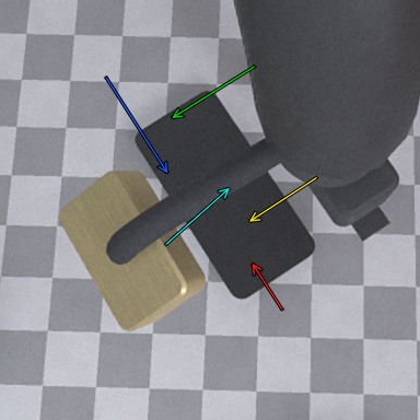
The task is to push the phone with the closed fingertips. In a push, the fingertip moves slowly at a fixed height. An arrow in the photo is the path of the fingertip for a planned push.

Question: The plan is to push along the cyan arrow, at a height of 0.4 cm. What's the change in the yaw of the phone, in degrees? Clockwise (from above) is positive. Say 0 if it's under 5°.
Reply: 0
